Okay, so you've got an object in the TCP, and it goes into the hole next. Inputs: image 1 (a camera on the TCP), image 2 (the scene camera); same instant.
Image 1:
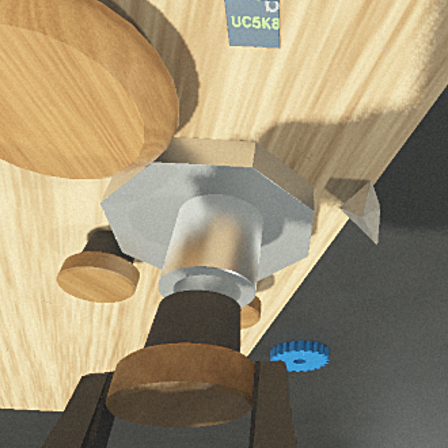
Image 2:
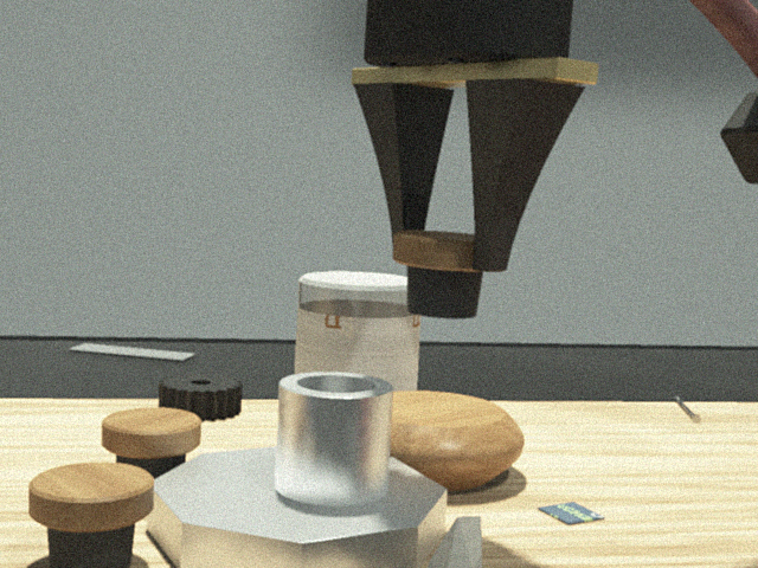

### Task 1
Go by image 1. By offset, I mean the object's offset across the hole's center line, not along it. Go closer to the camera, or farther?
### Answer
Farther.
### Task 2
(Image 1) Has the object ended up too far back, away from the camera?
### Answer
No
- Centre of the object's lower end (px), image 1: (200, 309)
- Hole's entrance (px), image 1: (207, 292)
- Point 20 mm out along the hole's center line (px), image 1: (197, 345)
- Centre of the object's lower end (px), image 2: (441, 312)
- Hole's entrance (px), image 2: (336, 383)
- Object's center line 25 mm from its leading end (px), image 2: (447, 236)
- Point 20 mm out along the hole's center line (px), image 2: (339, 322)
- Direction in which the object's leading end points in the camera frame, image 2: [-0.06, 0.99, 0.13]
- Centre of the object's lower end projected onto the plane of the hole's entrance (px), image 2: (437, 381)
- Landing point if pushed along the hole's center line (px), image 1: (214, 241)
